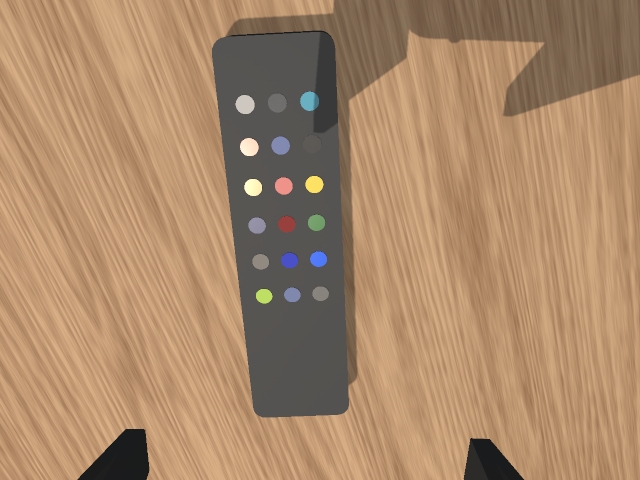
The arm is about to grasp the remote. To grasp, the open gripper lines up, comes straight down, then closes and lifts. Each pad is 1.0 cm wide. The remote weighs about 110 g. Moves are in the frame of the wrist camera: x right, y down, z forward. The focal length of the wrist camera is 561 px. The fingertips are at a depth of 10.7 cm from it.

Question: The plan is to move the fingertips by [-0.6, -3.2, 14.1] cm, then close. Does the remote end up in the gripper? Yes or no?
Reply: Yes

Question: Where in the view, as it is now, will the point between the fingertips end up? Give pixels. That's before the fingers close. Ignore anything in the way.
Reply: [301, 260]

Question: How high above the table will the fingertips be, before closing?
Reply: 0.4 cm
